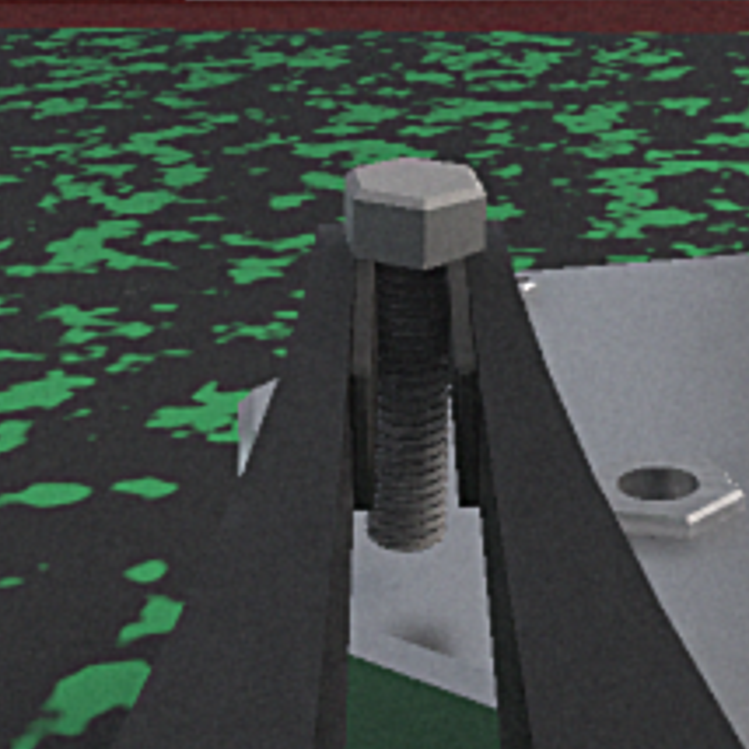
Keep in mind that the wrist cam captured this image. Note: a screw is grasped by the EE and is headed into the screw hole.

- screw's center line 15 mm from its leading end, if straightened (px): (395, 336)
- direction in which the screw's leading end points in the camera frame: [-0.03, 0.98, 0.18]
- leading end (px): (405, 533)
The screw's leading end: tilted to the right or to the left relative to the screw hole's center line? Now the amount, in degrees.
4° left
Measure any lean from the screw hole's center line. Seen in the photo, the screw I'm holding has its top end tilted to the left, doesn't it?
No
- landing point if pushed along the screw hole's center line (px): (407, 568)
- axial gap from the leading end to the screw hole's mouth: 2.7 mm
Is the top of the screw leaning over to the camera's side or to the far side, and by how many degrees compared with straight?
To the camera's side, 3 degrees.
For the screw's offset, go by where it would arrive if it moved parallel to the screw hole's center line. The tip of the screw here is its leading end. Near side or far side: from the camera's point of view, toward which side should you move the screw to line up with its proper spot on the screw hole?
Far side
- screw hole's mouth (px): (657, 483)
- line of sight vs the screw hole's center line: 66°
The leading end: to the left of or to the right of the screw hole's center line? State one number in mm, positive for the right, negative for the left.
-19.4
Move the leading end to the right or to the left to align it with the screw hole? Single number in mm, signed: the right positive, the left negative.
19.4
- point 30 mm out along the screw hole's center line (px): (644, 116)
